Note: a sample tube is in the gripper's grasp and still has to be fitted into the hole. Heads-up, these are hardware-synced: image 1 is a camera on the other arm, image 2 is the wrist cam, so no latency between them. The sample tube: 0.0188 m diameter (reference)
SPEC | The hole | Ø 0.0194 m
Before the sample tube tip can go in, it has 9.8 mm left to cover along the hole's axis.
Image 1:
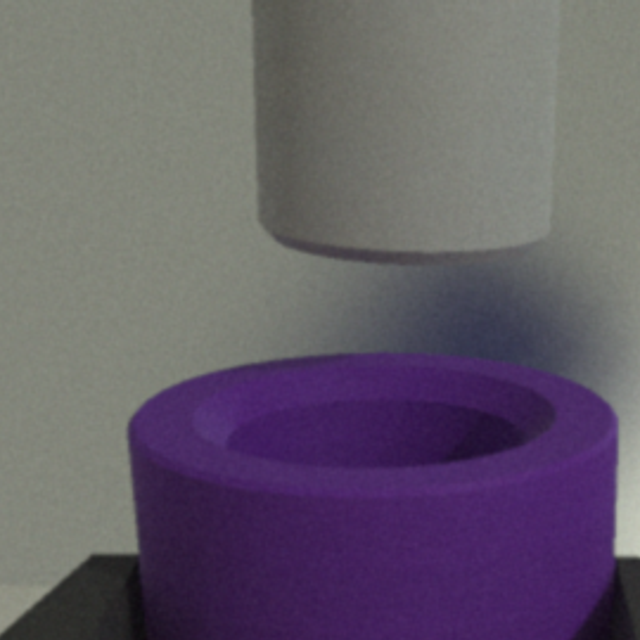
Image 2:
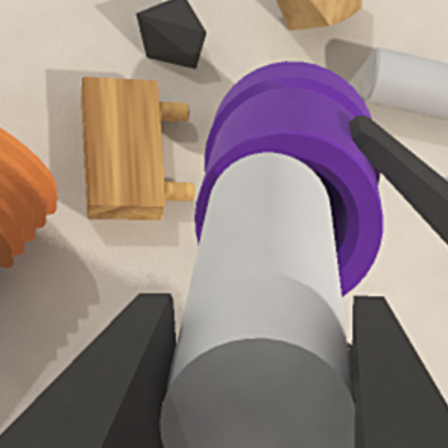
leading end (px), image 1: (404, 238)
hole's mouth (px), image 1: (376, 412)
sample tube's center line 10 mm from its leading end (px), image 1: (406, 75)
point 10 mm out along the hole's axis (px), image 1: (371, 254)
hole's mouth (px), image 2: (289, 225)
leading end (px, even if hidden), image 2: (269, 211)
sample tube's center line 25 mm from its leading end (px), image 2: (267, 264)
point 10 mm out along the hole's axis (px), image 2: (288, 246)
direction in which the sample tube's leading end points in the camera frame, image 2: [-0.08, -0.44, 0.89]
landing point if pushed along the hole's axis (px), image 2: (271, 192)
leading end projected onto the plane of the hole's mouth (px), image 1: (408, 387)
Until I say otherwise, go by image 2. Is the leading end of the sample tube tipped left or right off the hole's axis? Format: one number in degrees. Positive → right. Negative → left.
-1
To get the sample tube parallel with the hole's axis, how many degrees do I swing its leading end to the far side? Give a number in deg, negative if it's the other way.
-1
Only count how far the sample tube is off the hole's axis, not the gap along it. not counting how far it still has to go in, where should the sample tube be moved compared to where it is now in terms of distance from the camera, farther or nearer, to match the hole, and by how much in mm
farther, 5 mm
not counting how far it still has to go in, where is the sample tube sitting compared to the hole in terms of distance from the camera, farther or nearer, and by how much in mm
nearer, 5 mm
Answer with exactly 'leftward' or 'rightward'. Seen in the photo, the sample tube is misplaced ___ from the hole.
leftward
